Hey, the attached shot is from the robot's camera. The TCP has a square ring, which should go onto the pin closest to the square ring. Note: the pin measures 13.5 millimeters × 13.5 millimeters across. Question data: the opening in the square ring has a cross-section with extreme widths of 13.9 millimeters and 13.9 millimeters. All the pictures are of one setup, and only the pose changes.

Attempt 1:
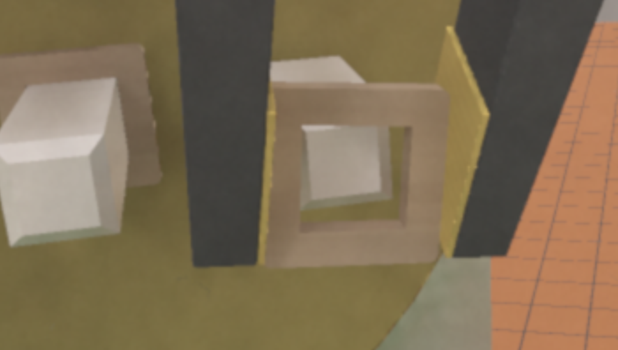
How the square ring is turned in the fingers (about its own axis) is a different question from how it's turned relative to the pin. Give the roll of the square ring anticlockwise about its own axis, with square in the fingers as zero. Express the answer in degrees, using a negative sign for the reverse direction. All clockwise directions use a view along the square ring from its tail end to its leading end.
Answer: 0
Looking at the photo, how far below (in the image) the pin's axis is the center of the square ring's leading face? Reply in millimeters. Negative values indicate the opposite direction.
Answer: 0
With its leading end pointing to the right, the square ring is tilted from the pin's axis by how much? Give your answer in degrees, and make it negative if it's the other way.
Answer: 0
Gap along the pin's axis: 4 mm

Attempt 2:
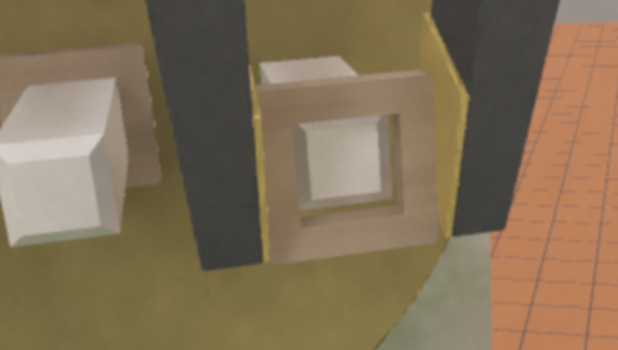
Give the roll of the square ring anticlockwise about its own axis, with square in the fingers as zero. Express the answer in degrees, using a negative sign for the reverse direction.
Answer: 0
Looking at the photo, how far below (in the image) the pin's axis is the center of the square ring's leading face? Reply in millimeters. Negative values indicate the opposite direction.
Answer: 0
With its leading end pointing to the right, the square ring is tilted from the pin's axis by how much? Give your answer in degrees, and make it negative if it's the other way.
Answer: 0
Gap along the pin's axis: 0 mm

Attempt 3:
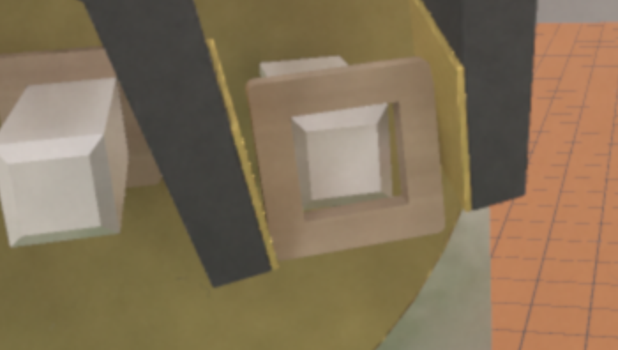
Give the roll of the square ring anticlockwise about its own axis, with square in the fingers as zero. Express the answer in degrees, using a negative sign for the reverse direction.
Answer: -7
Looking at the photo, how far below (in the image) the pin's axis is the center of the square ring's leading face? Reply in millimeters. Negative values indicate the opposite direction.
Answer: -2
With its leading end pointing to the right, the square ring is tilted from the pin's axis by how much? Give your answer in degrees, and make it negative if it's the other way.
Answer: 0
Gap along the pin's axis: 2 mm

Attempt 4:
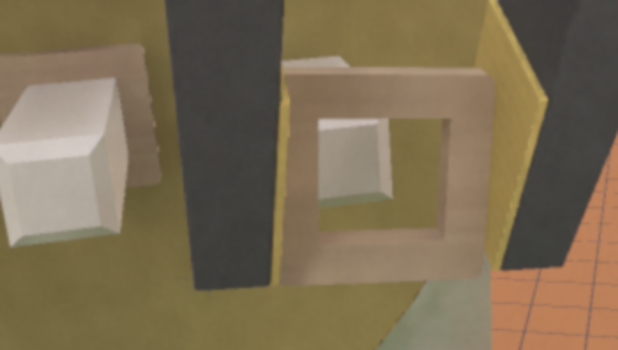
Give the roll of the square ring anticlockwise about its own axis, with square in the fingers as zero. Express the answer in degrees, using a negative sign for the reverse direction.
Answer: 0
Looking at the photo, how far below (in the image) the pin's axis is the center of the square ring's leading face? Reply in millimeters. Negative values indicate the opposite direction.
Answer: -5
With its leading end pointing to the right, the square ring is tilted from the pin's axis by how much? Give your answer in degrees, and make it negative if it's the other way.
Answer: 4
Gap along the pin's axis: 22 mm

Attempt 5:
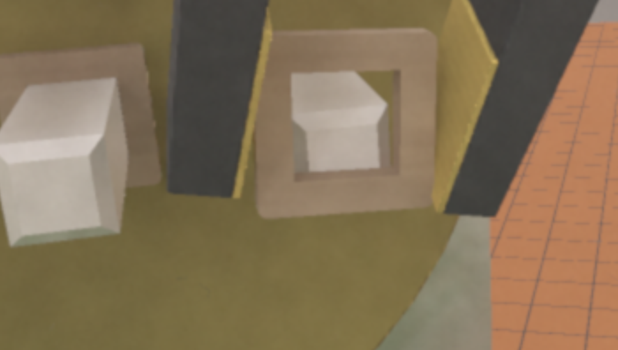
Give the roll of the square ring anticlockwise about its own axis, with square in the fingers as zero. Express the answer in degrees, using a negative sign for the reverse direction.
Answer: 9
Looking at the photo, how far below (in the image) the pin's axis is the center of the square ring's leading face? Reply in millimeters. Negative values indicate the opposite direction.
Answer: -6
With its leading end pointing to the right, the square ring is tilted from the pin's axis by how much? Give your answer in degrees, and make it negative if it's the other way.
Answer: -1
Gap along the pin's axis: 1 mm

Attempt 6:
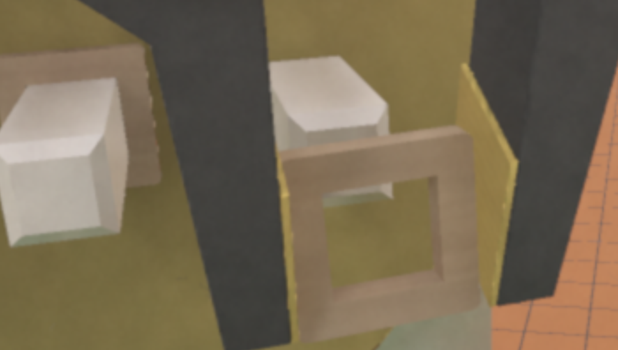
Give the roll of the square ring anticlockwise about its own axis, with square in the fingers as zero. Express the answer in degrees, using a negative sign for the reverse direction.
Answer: 0
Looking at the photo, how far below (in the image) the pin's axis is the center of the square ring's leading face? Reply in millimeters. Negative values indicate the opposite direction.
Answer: 5
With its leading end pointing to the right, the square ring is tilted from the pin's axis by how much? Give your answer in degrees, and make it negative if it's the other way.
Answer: -2
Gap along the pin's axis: 14 mm

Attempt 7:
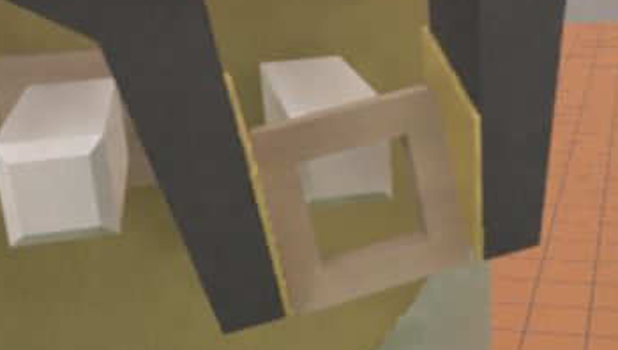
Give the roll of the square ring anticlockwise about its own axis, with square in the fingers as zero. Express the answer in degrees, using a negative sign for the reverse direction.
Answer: 0
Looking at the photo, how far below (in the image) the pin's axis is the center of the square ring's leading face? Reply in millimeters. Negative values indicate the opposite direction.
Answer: 2
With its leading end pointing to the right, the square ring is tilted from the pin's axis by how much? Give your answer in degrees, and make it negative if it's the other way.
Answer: -2
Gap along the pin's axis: 9 mm

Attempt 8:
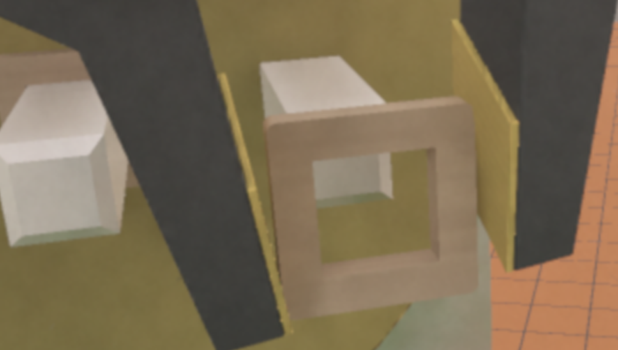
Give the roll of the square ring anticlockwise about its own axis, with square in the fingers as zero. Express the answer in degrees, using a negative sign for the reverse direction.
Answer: -8
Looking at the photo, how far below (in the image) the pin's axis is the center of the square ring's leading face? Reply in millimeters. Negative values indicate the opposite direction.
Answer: 0
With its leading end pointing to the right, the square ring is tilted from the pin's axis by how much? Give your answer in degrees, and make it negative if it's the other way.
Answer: 0
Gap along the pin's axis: 18 mm
